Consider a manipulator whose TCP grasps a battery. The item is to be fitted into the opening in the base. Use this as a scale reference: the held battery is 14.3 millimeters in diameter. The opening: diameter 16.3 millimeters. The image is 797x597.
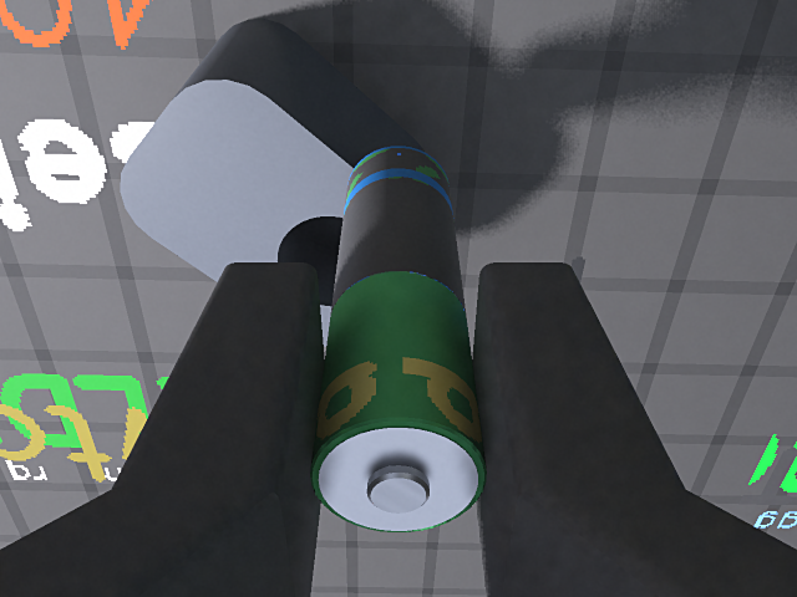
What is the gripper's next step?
Move the battery 8.9 mm left and 13.9 mm away from the camera. Then slide it straight in.
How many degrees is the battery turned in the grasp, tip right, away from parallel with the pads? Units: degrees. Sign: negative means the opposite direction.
0.0
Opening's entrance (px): (331, 263)
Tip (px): (398, 192)
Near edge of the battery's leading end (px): (403, 144)
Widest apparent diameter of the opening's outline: 107 px
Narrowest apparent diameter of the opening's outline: 89 px
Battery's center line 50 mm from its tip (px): (398, 482)
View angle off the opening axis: 33.1 deg
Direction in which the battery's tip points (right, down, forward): [0.00, -0.59, 0.81]
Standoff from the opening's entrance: 1.9 mm
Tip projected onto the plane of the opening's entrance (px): (398, 186)
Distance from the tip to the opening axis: 16.5 mm
